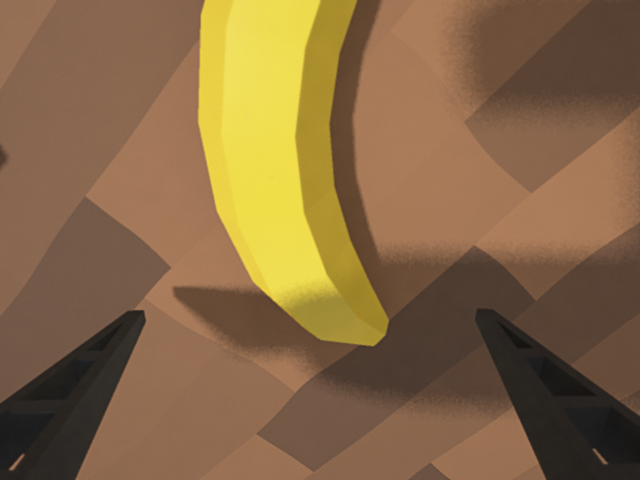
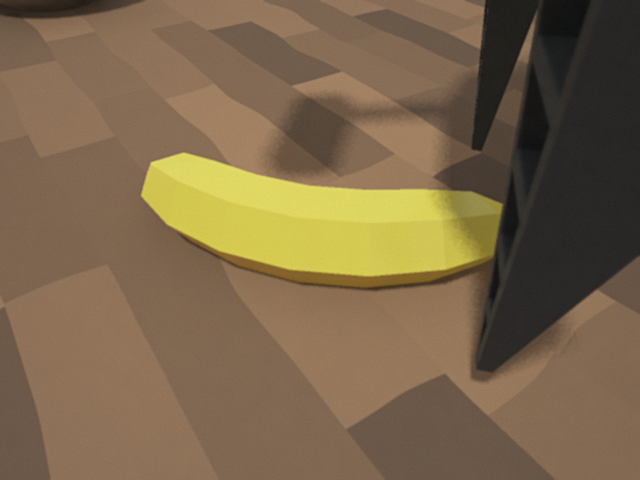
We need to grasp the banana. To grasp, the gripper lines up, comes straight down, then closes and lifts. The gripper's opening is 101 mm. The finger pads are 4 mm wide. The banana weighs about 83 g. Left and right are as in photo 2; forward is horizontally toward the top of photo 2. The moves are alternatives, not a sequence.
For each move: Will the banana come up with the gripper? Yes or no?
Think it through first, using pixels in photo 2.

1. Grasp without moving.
Open fingertips: (483, 355) and (476, 150)
Their height above the table: 17 mm
Way in: clear.
The fingers overlap it by 7 mm from their tips.
They meet a corner or a slope.
That's too steep for friction to hold.
Answer: No

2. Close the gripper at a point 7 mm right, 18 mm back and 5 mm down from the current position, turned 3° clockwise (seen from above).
Open fingertips: (513, 430) and (509, 188)
Their height above the table: 12 mm
Way in: clear.
The fingers overlap it by 5 mm from their tips.
They meet a corner or a slope.
That's too steep for friction to hold.
Answer: No
